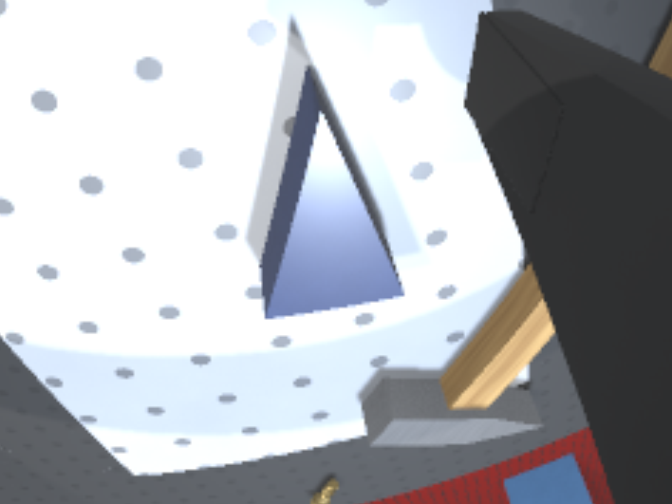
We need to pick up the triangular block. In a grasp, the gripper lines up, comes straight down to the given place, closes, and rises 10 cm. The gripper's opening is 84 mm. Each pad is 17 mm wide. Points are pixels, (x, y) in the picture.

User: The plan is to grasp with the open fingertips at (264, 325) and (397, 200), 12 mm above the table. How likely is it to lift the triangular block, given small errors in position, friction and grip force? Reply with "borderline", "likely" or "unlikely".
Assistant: borderline
